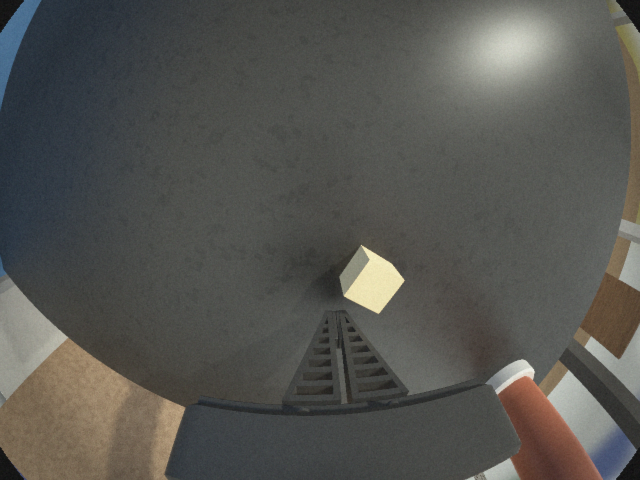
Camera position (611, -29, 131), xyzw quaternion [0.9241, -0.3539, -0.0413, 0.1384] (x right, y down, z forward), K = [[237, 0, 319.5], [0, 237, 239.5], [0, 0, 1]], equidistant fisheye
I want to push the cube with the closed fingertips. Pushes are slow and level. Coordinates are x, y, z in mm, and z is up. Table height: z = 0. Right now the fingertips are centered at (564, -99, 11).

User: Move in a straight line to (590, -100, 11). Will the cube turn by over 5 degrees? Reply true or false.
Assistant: true

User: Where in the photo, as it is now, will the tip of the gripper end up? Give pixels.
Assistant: (369, 291)

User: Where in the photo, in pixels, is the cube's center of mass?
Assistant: (369, 278)

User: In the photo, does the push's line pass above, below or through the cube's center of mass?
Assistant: Below it

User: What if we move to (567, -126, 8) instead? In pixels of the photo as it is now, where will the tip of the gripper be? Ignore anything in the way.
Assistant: (363, 334)

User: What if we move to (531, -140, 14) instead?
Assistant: (335, 375)
